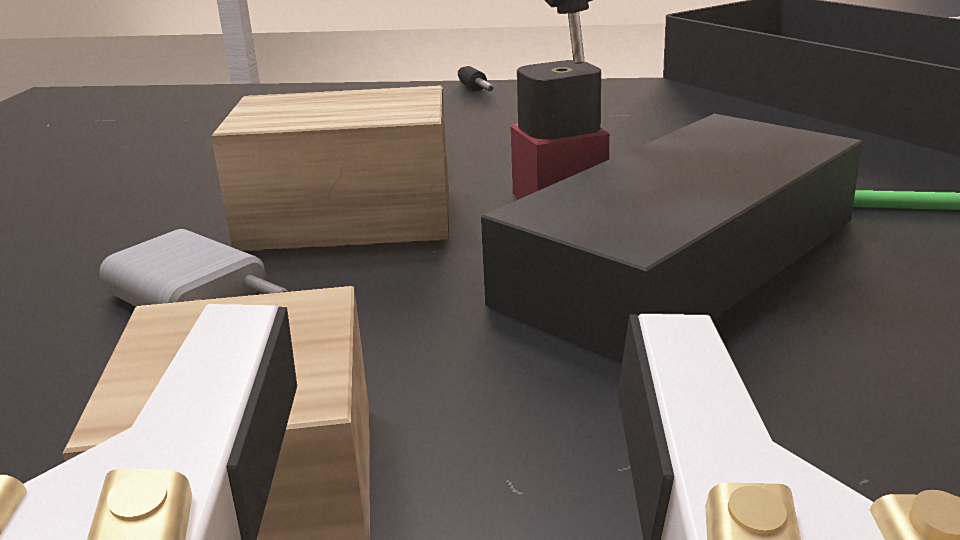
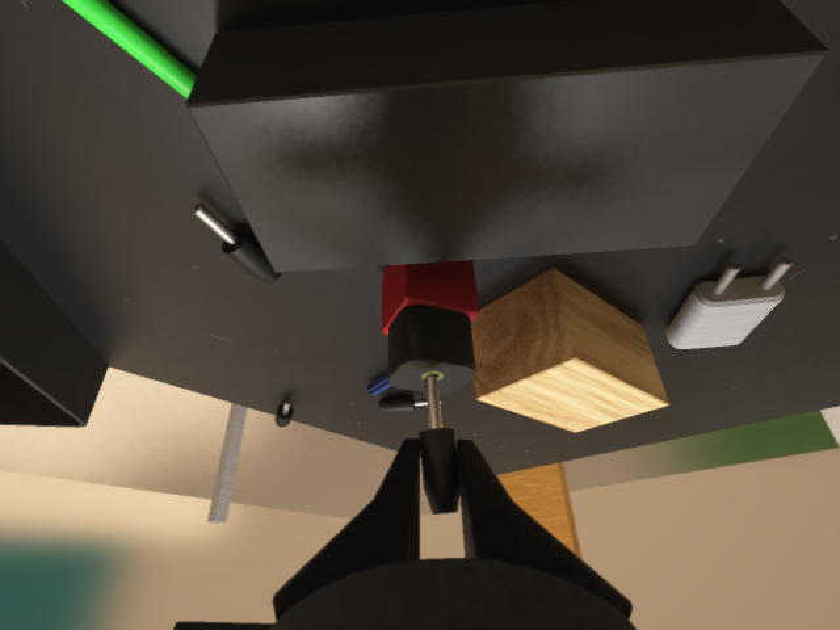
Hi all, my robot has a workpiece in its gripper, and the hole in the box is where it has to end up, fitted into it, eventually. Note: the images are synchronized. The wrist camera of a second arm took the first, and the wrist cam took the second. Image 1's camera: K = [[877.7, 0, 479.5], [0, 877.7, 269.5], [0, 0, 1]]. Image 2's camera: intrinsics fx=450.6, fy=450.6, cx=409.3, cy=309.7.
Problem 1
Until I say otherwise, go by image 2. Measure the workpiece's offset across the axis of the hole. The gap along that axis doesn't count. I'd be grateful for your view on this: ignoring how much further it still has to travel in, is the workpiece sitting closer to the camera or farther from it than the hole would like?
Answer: closer

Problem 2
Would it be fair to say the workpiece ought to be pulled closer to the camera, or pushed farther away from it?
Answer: pushed

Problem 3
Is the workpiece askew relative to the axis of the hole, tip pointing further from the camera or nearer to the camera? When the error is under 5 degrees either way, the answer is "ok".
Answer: nearer

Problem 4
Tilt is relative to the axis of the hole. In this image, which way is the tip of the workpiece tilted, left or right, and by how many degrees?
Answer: Left, 3 degrees

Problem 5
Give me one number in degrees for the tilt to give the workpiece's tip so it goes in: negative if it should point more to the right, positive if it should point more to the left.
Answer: -3°
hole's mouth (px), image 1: (561, 70)
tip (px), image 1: (579, 62)
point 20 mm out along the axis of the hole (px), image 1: (561, 12)
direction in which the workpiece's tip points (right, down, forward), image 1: [0.16, 0.90, 0.40]
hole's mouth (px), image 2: (432, 376)
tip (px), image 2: (430, 376)
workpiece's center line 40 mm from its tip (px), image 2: (444, 510)
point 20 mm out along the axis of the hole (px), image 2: (435, 433)
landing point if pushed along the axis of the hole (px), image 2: (430, 367)
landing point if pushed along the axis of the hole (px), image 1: (579, 72)
